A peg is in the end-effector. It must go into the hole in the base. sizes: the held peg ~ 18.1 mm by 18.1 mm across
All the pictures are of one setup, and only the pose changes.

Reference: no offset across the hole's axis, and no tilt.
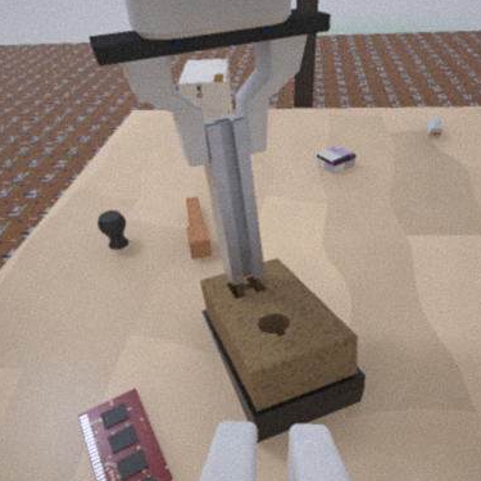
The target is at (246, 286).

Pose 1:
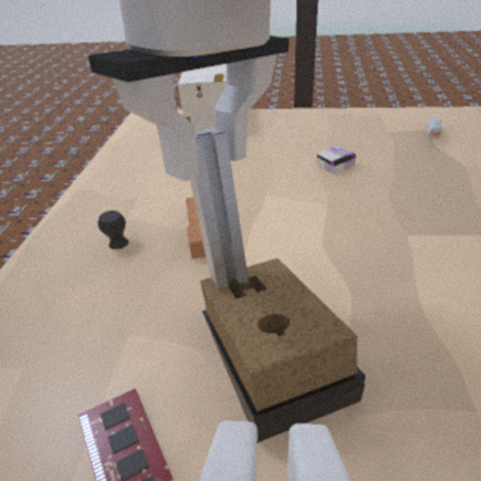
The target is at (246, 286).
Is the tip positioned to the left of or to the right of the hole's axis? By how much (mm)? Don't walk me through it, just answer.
left, 8.9 mm
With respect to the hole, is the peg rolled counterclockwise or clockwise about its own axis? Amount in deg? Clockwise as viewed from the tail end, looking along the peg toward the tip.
0 deg
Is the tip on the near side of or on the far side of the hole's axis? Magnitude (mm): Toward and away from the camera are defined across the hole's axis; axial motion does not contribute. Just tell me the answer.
far side, 8.8 mm

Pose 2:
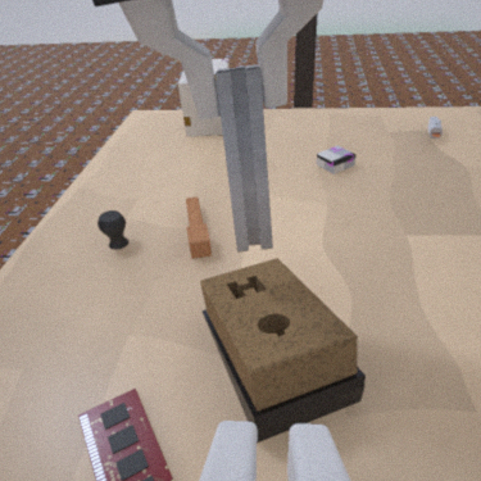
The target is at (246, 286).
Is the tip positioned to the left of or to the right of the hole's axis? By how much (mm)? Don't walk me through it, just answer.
right, 7.7 mm
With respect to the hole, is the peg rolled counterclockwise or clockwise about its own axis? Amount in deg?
clockwise, 18 deg
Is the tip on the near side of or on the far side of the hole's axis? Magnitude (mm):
near side, 2.6 mm

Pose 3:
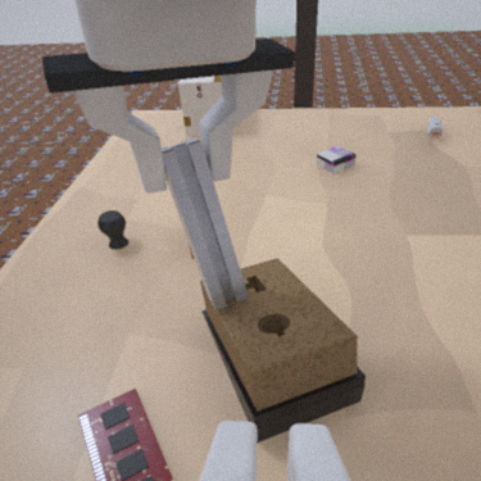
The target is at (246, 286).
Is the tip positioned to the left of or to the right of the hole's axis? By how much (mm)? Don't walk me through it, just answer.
left, 10.8 mm
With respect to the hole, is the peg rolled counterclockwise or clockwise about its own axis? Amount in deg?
clockwise, 1 deg
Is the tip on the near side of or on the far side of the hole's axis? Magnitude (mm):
near side, 11.8 mm

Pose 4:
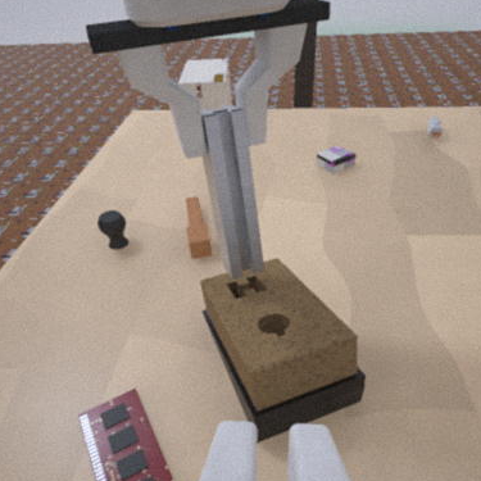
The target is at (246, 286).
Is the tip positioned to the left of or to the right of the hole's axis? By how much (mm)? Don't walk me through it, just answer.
left, 0.1 mm
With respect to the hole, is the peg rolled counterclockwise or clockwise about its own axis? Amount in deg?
0 deg
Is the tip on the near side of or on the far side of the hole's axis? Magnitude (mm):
far side, 0.1 mm

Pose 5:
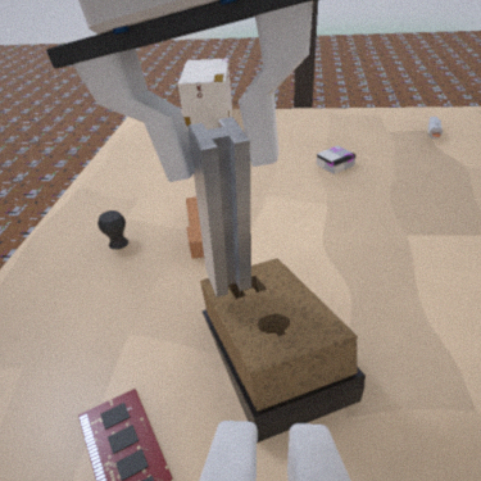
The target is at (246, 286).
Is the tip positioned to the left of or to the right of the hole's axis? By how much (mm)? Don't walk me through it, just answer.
left, 8.8 mm
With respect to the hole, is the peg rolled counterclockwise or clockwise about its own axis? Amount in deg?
clockwise, 1 deg
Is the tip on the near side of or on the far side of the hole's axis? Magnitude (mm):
near side, 14.3 mm

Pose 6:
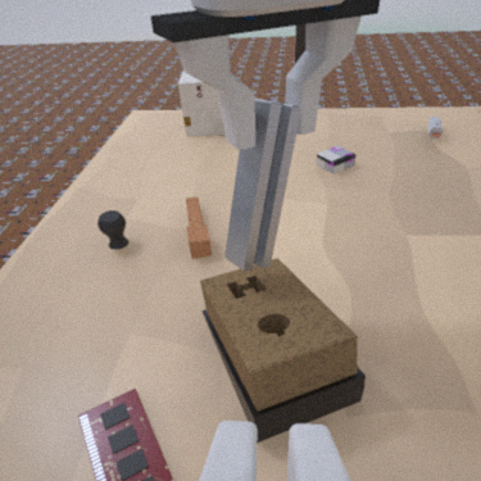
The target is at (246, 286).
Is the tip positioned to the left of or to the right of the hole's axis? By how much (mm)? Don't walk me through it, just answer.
right, 2.5 mm
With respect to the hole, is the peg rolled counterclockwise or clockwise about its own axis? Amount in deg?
counterclockwise, 16 deg
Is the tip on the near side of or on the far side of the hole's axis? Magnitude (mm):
far side, 0.7 mm

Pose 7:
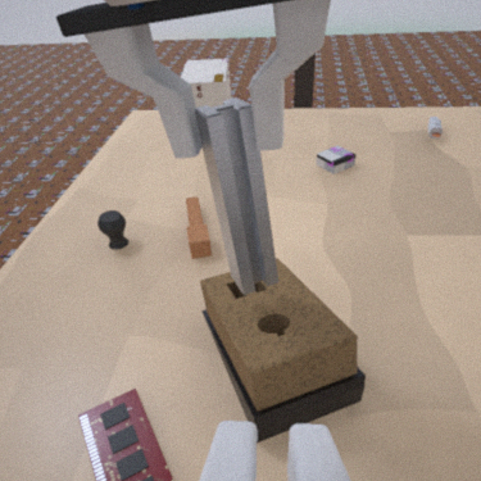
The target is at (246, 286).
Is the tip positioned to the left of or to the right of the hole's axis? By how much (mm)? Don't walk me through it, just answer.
right, 4.9 mm
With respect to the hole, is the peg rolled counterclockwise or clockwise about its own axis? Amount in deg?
counterclockwise, 1 deg
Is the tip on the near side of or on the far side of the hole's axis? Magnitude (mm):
near side, 23.2 mm
